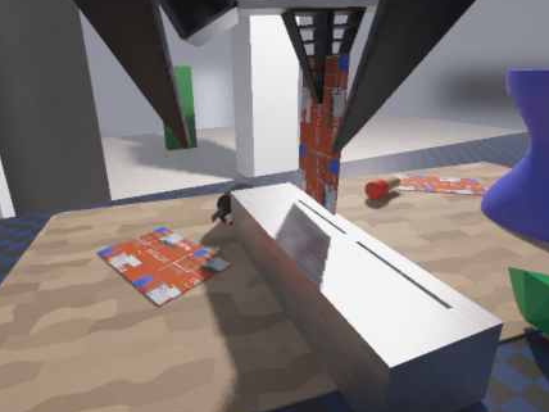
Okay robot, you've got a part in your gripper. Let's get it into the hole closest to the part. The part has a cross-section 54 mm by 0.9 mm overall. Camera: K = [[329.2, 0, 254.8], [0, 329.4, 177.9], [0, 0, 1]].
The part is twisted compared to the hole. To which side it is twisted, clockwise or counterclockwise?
Clockwise
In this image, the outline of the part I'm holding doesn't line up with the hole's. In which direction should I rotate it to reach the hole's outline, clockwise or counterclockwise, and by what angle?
Counterclockwise, 5°.
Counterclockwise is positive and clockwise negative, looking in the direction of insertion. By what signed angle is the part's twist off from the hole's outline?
-5°
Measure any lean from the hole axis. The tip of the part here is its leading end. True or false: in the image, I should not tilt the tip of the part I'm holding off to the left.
True
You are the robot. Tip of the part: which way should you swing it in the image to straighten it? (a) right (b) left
a
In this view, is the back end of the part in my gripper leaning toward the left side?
No
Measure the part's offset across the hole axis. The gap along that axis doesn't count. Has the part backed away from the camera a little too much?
Yes
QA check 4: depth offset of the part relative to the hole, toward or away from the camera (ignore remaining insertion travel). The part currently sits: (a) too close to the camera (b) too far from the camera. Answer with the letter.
b
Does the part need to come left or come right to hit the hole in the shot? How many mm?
Right, 4 mm
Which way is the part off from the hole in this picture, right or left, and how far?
Left, 4 mm
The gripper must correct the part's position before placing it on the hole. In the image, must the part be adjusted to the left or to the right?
To the right
